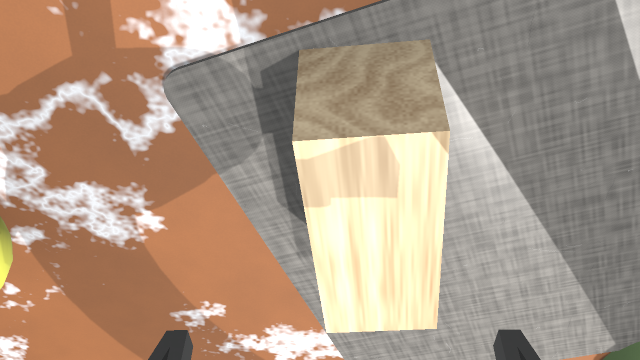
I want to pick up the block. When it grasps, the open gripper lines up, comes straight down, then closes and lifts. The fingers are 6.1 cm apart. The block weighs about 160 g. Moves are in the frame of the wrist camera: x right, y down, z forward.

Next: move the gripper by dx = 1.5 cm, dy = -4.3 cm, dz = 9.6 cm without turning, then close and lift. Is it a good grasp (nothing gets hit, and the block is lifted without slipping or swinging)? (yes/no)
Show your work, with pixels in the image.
Open fingertips: (290, 150) and (458, 148)
Their height above the table: 2.6 cm
Way in: clear.
The fingers overlap it by 2.5 cm from their tips.
Width at the pads: 4.7 cm
Once gripped, the pads press on it head-on.
Weight: about 160 g
Center of mass: (373, 200), 2.7 cm horizontally from the middle of where it's gripped
The pads can hold that.
Answer: yes
